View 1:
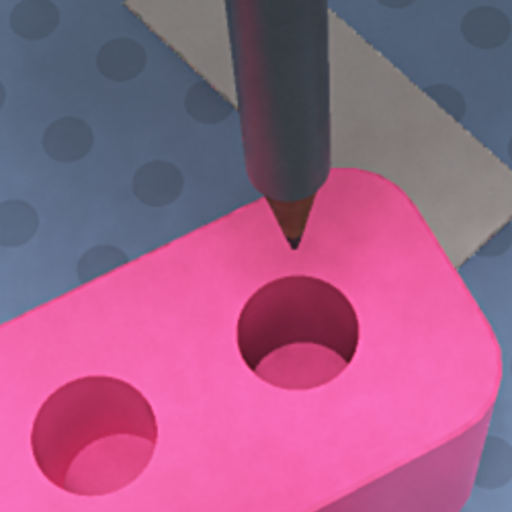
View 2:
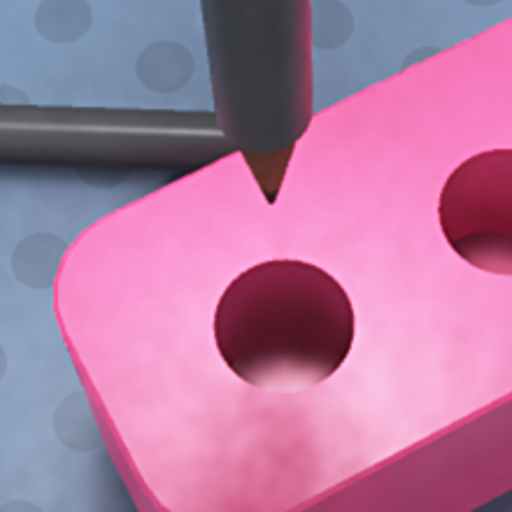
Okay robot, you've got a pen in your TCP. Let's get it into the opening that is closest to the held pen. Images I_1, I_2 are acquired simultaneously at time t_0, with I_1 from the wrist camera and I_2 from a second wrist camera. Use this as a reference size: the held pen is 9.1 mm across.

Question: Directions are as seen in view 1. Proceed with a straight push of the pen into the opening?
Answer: Yes. It's lined up and straight, so slide it straight in.
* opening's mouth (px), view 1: (297, 332)
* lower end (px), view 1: (294, 246)
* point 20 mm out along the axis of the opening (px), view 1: (293, 274)
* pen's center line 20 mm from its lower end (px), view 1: (288, 168)
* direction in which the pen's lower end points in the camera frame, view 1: [0.00, 0.37, 0.93]
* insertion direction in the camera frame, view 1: [0.00, 0.36, 0.93]
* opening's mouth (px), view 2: (284, 324)
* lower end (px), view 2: (271, 200)
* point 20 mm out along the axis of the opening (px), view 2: (280, 261)
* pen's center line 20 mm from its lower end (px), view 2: (264, 114)
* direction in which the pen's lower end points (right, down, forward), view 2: [0.00, 0.37, 0.93]
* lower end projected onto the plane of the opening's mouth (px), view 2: (279, 311)
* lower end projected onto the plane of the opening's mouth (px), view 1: (301, 344)
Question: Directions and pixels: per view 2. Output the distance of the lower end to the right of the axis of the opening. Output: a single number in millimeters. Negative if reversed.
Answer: -0.5
